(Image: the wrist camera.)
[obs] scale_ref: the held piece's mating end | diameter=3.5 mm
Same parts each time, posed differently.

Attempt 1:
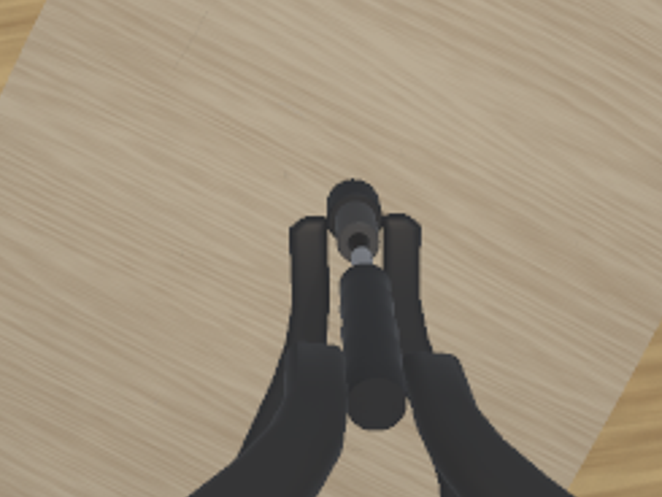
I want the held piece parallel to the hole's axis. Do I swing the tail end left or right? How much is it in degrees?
right, 1°

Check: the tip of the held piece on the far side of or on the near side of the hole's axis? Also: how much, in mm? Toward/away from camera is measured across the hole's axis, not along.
near side, 1.2 mm

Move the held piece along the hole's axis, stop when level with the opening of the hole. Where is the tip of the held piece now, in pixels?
[358, 237]

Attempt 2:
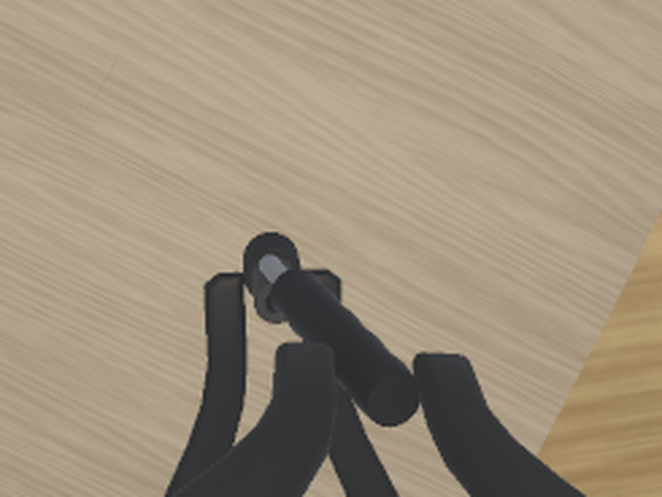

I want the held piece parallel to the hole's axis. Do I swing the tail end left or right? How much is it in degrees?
left, 15°

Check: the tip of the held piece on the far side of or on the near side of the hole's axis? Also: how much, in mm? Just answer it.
near side, 7.4 mm

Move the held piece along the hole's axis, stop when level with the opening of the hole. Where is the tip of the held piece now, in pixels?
[268, 263]

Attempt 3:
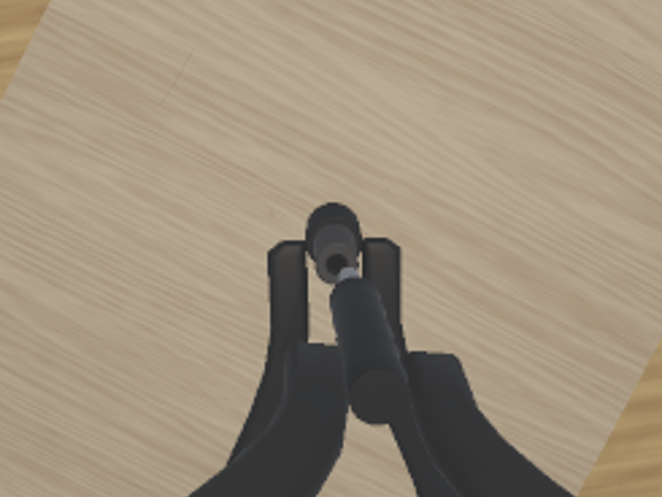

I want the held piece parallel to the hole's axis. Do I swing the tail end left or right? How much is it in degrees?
left, 2°

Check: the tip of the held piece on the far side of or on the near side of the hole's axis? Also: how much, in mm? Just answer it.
far side, 0.4 mm

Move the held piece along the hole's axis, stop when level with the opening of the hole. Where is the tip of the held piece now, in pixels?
[347, 265]

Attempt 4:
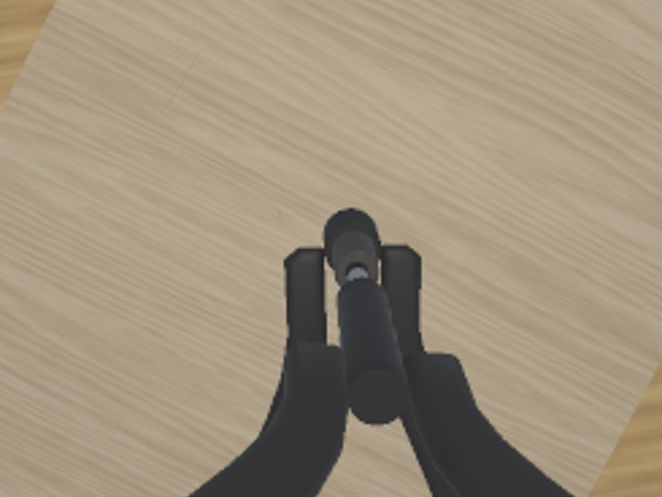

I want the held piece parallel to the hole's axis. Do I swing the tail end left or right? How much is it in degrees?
0°

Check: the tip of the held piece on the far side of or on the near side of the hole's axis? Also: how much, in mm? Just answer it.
0.0 mm

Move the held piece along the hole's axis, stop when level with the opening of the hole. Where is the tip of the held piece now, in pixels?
[357, 273]

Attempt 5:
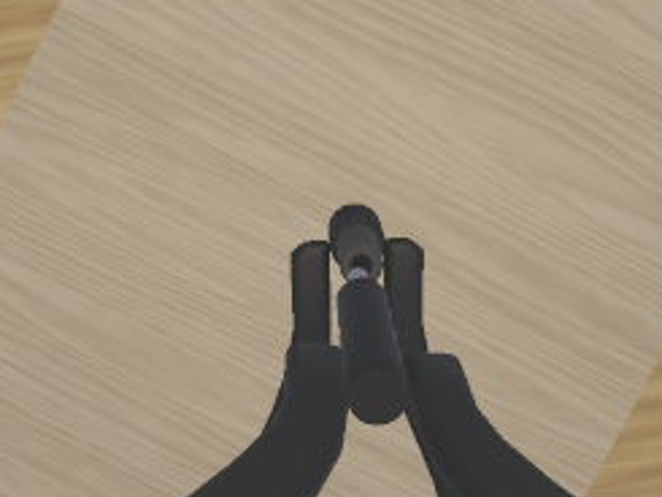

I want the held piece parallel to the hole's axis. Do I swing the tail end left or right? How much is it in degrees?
0°

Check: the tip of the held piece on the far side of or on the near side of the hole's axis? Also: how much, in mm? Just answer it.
near side, 0.3 mm

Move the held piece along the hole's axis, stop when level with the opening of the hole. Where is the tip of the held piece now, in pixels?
[355, 265]

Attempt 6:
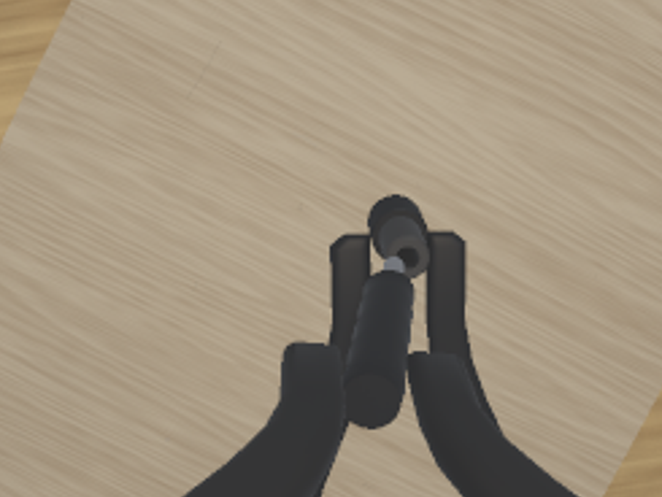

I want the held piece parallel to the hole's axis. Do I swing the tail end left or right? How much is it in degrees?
right, 8°

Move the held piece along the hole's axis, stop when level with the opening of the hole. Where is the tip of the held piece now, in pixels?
[392, 261]

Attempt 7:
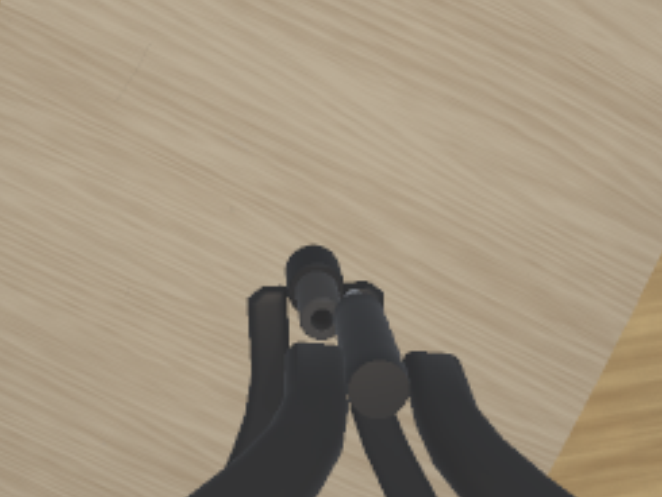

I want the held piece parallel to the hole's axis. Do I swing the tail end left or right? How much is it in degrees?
0°

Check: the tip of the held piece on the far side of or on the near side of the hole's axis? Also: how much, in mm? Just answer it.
near side, 2.6 mm

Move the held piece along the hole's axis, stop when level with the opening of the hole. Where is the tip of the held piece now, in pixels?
[353, 298]

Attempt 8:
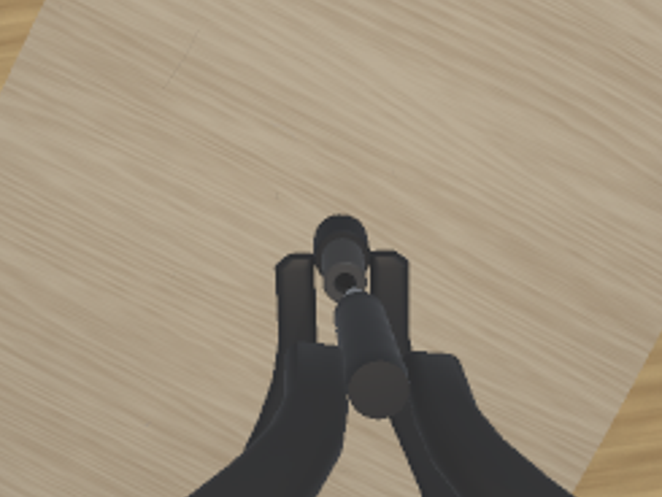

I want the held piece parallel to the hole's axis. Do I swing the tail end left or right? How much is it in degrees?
left, 2°

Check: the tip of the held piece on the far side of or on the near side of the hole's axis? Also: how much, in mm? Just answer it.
far side, 0.8 mm

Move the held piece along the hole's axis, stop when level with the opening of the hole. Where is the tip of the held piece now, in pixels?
[353, 287]
